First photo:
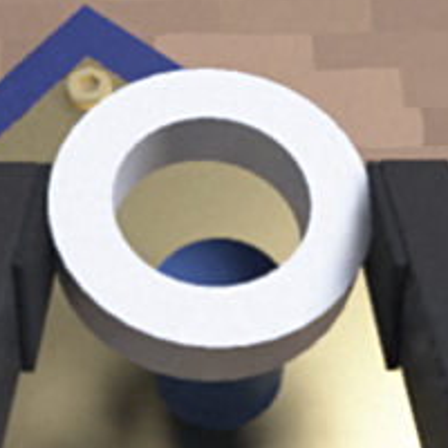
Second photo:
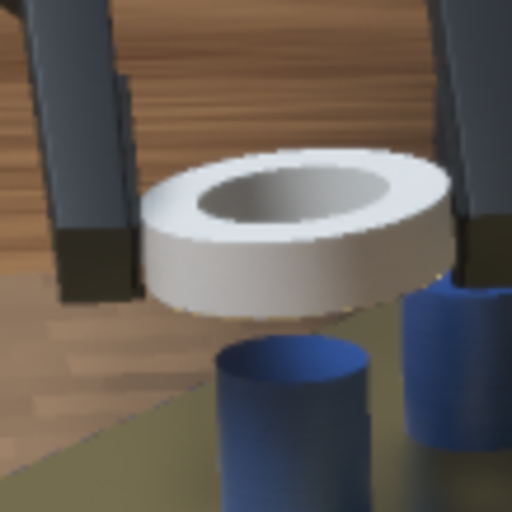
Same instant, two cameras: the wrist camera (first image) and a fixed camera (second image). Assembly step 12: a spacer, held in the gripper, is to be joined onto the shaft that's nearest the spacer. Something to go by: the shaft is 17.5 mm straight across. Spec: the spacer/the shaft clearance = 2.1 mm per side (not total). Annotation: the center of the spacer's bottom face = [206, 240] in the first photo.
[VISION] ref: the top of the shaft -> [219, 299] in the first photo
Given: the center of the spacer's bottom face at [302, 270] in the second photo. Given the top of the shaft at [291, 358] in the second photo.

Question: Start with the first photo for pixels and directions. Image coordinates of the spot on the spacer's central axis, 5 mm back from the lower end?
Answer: [209, 217]
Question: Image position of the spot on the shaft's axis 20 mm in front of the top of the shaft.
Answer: [220, 212]
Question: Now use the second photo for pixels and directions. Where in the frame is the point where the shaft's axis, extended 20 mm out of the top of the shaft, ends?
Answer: [284, 189]
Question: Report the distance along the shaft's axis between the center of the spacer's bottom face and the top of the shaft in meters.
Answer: 0.0110 m
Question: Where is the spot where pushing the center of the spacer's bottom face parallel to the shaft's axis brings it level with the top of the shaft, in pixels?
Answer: [306, 363]
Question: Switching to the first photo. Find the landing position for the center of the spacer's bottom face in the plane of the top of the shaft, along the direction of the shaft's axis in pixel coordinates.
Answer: [206, 286]
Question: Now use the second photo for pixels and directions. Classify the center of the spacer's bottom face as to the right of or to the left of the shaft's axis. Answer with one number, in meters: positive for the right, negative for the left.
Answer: 0.0017
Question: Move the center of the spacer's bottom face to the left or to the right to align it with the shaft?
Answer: Left
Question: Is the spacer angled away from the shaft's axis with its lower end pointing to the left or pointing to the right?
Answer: Right
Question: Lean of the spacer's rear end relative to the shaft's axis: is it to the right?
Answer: No
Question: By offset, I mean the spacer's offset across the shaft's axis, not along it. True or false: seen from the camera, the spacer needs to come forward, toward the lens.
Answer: False
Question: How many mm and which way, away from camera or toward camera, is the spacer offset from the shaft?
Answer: 1.8 mm toward the camera.
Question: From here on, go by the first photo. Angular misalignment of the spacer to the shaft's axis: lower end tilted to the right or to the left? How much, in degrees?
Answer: Left, 4.5°
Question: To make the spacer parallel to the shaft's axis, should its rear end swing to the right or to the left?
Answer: Left
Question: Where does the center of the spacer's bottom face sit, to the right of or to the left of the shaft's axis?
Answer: Left
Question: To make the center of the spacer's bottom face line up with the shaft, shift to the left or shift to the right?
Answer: Right
